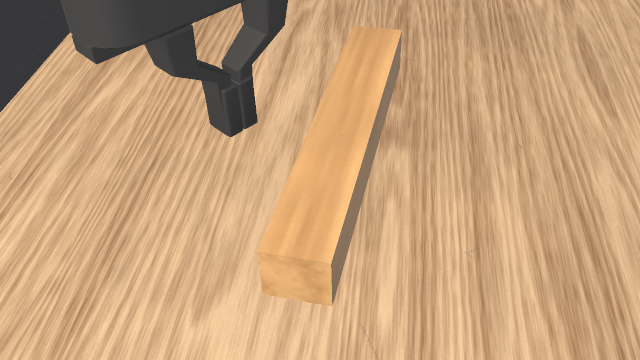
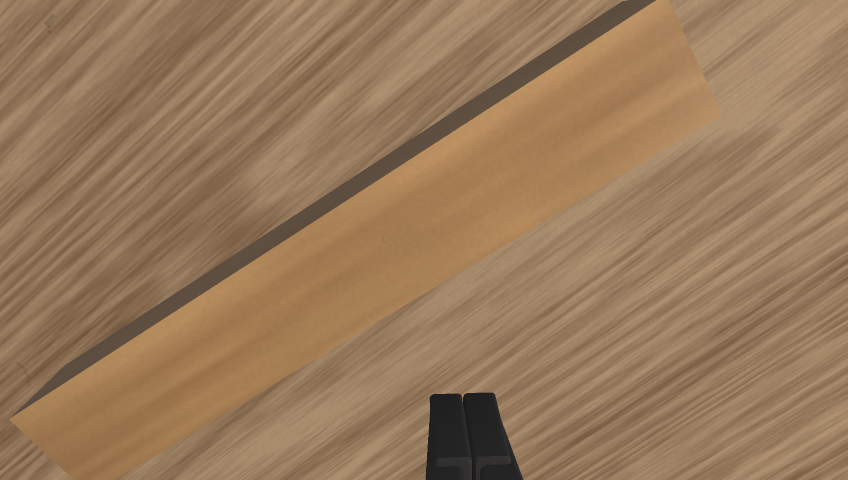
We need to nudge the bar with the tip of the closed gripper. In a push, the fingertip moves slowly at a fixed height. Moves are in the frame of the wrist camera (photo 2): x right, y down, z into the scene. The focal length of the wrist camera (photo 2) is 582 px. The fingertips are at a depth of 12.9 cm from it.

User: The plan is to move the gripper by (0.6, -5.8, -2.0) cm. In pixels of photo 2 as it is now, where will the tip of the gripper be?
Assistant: (502, 137)

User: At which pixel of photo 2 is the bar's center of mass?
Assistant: (344, 258)

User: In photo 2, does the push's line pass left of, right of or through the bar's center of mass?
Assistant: Right of it

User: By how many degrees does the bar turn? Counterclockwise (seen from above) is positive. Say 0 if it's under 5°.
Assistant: 17

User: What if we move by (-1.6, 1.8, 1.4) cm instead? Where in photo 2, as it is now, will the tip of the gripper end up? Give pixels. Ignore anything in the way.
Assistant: (393, 472)

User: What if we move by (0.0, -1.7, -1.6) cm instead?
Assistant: (467, 353)

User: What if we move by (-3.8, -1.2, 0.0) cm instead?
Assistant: (291, 362)
